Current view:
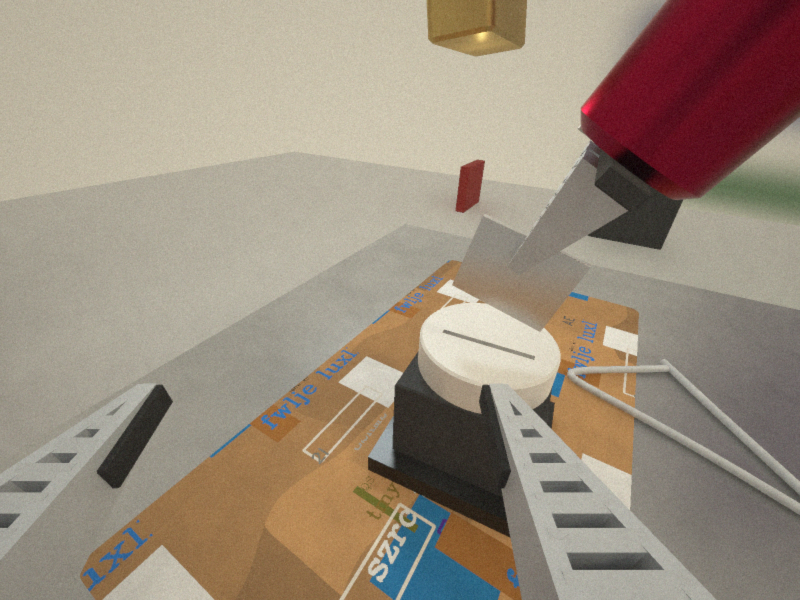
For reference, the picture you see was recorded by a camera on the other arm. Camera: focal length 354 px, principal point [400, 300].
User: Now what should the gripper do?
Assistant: Tilt the gripped object's back end 15° left and 9° to the far side, pivoting on its bottom. Then slide it straight in.
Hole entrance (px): [486, 343]
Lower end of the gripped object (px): [495, 306]
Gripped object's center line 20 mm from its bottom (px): [511, 280]
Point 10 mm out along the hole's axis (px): [489, 330]
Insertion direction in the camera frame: [-0.04, 0.86, 0.52]
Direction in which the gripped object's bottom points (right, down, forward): [-0.22, 0.70, 0.68]
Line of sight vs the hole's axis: 54°
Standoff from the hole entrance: 26 mm
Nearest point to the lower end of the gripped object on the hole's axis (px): [494, 306]
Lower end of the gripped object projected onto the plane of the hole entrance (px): [487, 343]
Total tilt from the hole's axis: 17°
